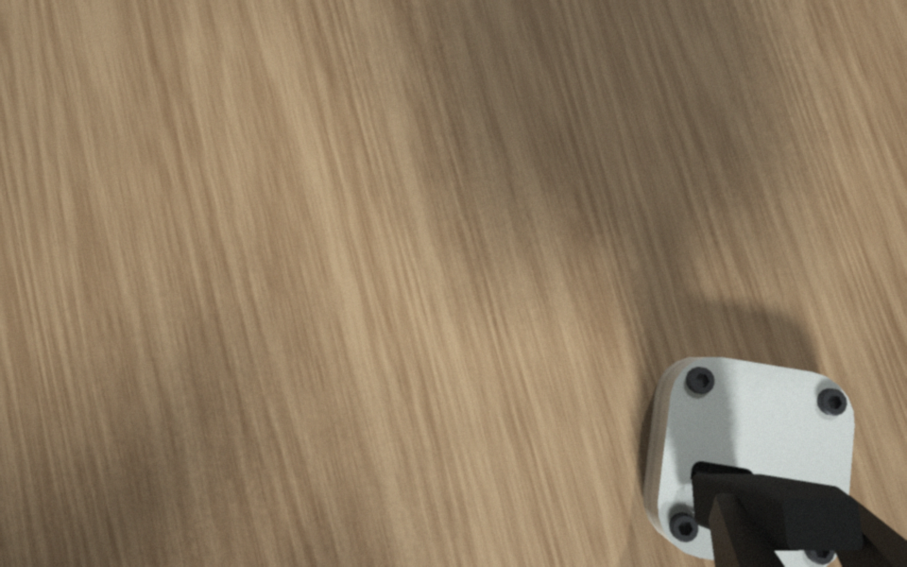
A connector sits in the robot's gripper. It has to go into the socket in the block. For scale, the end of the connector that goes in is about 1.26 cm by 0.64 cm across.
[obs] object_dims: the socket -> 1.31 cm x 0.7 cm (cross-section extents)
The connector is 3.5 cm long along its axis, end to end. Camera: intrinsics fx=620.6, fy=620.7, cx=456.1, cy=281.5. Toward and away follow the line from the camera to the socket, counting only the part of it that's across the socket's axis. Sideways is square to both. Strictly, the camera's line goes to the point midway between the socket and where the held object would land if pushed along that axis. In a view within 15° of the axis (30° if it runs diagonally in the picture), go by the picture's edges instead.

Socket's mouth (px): [722, 482]
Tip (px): [715, 495]
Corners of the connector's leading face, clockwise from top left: [683, 479], [745, 478], [748, 512], [686, 513]
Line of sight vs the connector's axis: 24°
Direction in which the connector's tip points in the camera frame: [-0.03, 0.22, 0.98]
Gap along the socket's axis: 2.5 mm
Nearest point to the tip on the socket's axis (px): [727, 484]
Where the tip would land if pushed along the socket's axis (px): [710, 493]
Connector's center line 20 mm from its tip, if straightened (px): [767, 522]
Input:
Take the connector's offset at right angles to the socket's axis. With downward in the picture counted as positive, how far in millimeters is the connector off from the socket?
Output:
+3.0 mm
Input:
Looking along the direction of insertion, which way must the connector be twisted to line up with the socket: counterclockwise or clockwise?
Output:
clockwise
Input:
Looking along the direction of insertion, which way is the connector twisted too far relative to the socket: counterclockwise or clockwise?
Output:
counterclockwise
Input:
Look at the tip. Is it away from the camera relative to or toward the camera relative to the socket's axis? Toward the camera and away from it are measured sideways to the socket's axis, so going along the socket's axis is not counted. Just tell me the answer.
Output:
Toward
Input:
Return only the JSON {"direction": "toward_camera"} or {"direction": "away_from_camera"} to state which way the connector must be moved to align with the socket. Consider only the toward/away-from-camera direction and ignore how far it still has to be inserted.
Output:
{"direction": "away_from_camera"}
